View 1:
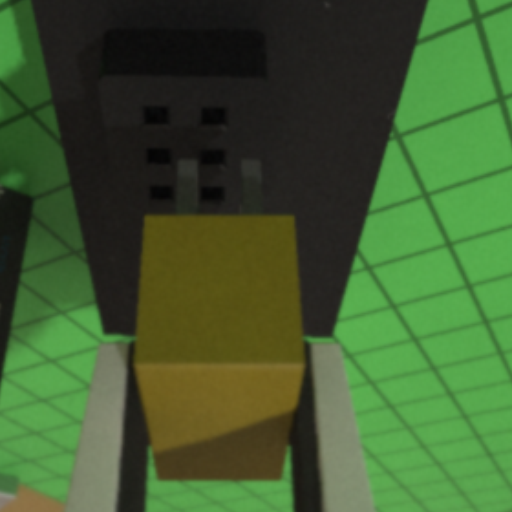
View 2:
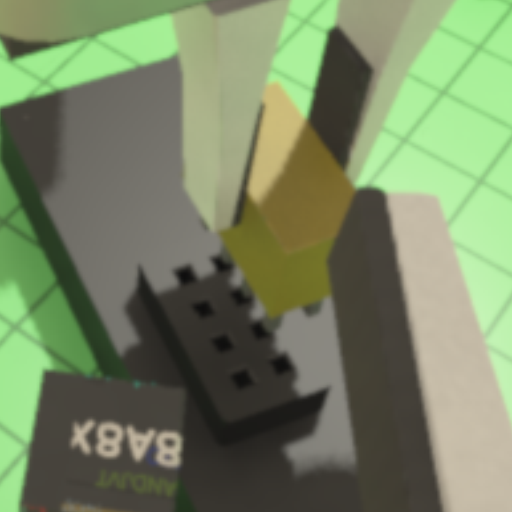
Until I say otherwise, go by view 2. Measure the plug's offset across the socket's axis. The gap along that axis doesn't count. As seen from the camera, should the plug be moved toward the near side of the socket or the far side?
near

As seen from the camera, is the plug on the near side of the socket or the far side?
far

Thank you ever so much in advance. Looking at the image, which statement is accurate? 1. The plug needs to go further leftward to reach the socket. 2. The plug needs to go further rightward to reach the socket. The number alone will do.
1
